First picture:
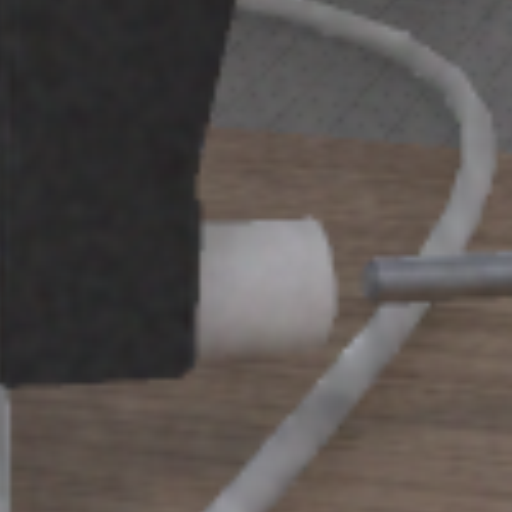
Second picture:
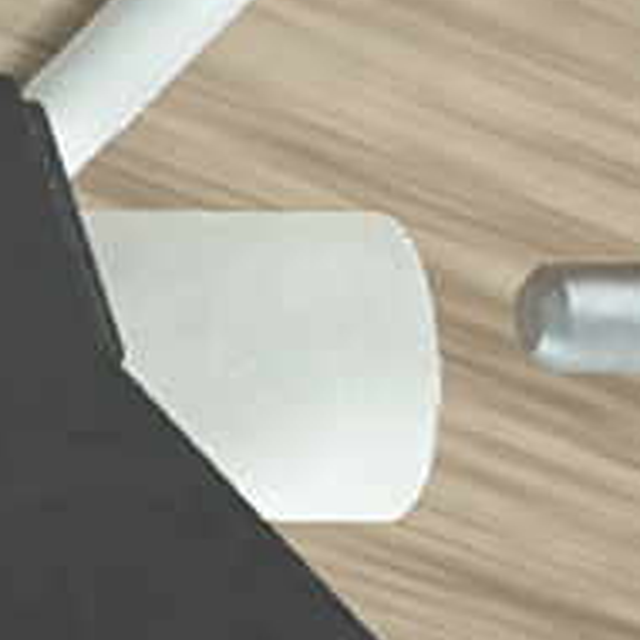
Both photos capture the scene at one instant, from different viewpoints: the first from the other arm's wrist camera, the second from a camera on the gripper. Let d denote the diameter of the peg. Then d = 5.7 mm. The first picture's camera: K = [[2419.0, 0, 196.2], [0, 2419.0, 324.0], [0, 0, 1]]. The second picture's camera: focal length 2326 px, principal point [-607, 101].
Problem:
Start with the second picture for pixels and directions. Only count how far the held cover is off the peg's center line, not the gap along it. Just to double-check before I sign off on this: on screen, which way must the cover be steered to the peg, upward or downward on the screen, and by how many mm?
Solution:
Upward, 2.6 mm

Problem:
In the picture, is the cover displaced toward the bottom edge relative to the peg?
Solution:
Yes

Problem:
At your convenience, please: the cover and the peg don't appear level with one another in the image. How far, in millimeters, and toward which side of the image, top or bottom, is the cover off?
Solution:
Toward the bottom, 2.6 mm

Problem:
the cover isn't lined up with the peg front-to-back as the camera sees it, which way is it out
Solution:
back, away from the camera

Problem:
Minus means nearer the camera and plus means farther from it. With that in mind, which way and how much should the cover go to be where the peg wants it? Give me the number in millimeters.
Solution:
-0.7 mm

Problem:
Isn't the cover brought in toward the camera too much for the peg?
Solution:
No
